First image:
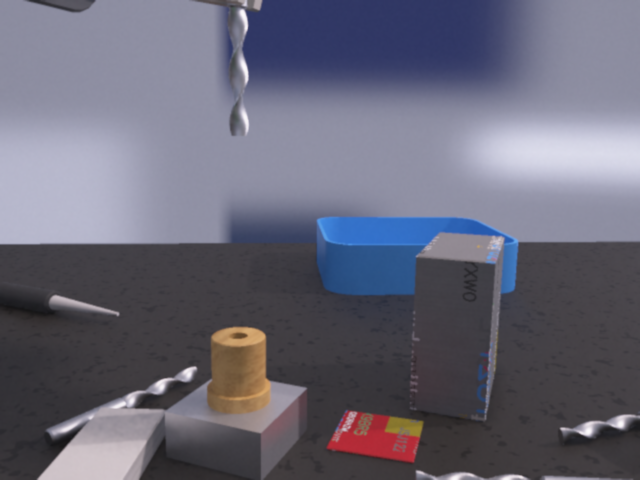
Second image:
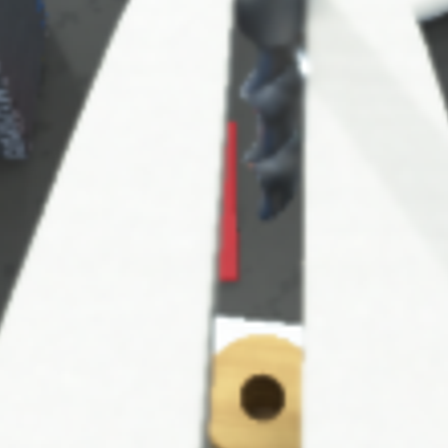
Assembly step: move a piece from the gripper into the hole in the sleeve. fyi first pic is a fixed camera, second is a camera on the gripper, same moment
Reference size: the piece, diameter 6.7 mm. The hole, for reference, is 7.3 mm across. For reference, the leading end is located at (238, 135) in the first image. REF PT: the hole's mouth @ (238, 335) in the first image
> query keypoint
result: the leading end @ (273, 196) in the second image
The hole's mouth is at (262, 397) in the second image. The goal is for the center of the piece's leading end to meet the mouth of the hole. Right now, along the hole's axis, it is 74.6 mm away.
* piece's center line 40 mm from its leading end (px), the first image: (237, 16)
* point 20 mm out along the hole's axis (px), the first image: (237, 284)
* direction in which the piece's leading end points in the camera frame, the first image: [-0.01, 0.98, 0.19]
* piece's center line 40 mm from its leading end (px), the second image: (271, 29)
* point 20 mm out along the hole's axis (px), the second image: (260, 358)
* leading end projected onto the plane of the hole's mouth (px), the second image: (276, 382)
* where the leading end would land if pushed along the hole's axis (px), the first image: (241, 338)
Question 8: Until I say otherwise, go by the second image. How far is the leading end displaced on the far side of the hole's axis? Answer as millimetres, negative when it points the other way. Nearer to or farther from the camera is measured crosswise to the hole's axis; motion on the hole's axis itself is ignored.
2.3
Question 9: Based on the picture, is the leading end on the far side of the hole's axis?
yes
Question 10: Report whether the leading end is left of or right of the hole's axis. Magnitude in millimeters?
right, 2.3 mm
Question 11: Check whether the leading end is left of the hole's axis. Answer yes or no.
no
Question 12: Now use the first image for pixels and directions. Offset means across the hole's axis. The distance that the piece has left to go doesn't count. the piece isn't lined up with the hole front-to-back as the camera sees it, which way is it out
forward, toward the camera
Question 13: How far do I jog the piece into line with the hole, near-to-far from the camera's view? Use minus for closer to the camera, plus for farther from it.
+3.0 mm
